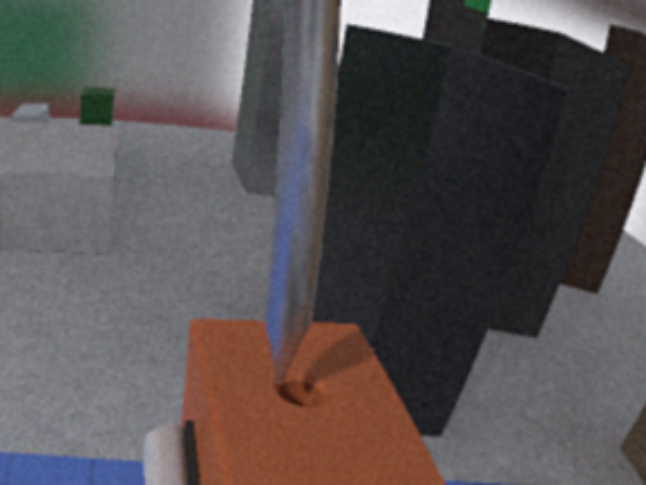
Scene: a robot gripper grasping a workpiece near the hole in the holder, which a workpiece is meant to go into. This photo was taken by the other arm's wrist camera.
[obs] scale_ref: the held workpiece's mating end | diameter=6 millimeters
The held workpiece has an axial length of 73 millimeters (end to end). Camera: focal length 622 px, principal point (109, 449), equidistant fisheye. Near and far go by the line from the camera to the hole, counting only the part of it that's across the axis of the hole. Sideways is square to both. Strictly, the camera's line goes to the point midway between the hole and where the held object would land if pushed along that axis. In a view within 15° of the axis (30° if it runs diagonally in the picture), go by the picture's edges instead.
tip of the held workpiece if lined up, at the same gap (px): (306, 372)
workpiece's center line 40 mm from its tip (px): (310, 61)
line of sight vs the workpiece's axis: 60 degrees
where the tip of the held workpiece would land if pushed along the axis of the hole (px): (275, 398)
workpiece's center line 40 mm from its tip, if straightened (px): (327, 64)
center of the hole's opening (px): (302, 389)
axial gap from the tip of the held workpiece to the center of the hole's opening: 2.8 mm
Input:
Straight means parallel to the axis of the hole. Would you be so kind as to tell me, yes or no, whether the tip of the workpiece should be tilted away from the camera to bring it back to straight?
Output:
Yes
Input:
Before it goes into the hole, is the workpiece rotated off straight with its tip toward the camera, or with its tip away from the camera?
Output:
It's rotated with its tip toward the camera.
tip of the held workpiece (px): (279, 381)
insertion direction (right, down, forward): [0.00, 0.75, 0.66]
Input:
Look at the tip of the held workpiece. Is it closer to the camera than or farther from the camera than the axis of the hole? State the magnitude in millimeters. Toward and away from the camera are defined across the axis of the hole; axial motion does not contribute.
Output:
closer, 3.5 mm
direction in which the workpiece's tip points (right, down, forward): [0.02, 0.80, 0.60]
